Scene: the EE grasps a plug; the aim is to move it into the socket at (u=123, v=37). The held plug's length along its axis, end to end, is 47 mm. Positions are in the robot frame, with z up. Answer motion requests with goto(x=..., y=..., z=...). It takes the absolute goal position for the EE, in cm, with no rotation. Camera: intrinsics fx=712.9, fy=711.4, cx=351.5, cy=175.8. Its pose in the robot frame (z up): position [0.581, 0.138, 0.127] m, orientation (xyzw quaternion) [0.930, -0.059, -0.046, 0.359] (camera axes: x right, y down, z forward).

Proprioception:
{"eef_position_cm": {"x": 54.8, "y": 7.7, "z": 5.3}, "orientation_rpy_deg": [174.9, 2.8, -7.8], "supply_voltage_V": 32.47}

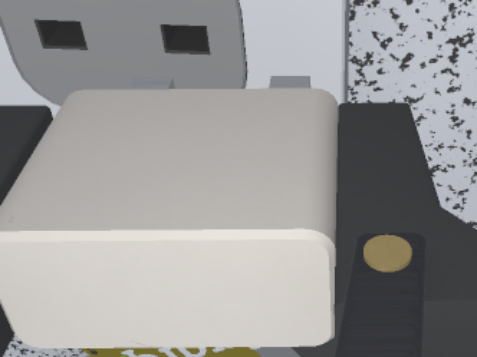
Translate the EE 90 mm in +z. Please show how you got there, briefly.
Now at {"x": 54.8, "y": 7.7, "z": 5.3}
Move by {"x": 0.0, "y": 0.0, "z": 9.0}
x: 54.8 + 0.0 = 54.8
y: 7.7 + 0.0 = 7.7
z: 5.3 + 9.0 = 14.3
Final answer: goto(x=54.8, y=7.7, z=14.3)
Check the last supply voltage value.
32.47 V
